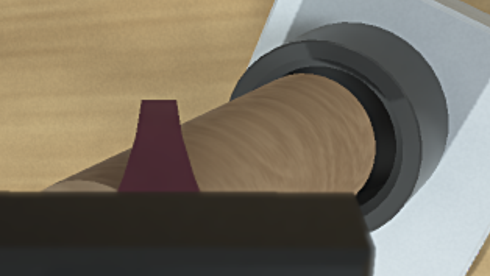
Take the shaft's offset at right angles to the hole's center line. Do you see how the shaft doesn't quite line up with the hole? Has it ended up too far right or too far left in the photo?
It's ended up too far right.

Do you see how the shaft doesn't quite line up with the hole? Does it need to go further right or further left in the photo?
It needs to go further left.

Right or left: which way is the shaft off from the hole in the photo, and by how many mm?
Right, 1.4 mm

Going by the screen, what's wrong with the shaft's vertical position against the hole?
It's high

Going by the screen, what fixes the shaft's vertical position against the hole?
Bring it lower

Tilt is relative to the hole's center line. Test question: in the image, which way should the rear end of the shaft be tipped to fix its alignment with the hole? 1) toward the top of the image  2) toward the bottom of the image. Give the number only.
2
